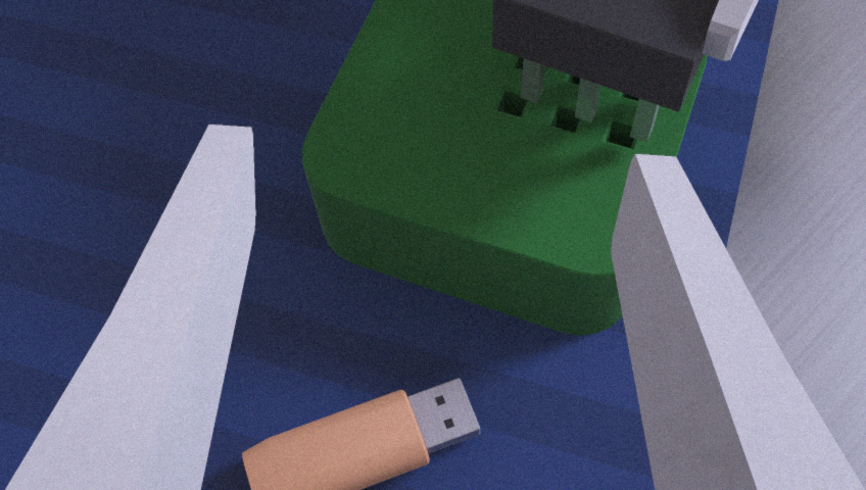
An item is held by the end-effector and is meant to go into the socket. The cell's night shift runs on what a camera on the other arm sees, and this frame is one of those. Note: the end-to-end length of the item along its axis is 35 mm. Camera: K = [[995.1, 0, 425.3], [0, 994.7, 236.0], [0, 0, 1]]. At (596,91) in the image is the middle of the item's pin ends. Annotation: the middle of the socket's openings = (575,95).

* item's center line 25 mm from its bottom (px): (610,12)
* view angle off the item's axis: 36 deg
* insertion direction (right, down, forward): [0.05, 0.46, 0.89]
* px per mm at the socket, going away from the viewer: 3.8
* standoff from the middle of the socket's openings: 4.7 mm
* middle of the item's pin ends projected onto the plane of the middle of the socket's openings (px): (594,104)
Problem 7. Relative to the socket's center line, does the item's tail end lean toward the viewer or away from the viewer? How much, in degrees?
0 deg
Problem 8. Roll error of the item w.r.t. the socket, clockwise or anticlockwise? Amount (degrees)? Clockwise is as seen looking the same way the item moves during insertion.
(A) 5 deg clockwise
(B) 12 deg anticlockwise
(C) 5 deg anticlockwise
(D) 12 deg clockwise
A
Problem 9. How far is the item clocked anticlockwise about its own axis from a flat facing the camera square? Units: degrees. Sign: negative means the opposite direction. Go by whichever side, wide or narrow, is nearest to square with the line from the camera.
-13
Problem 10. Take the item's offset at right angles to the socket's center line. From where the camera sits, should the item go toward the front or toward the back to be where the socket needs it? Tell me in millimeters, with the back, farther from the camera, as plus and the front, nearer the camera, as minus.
+1.7 mm
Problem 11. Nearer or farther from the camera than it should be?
nearer
